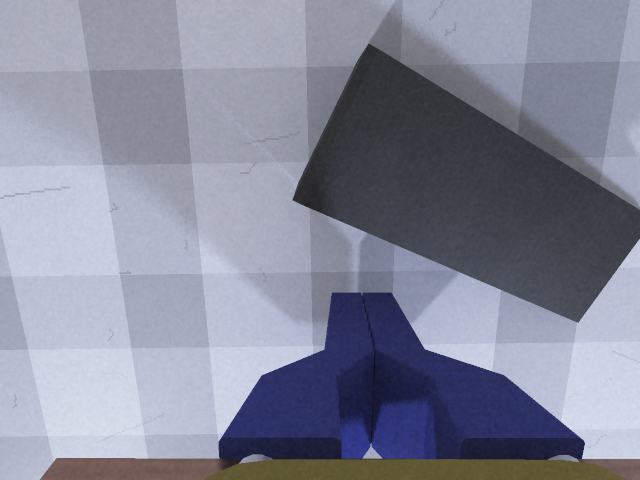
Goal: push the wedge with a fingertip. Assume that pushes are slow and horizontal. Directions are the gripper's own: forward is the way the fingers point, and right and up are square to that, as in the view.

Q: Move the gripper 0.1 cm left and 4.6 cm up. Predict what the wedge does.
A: It slides, and turns clockwise by about 35° (seen from above).
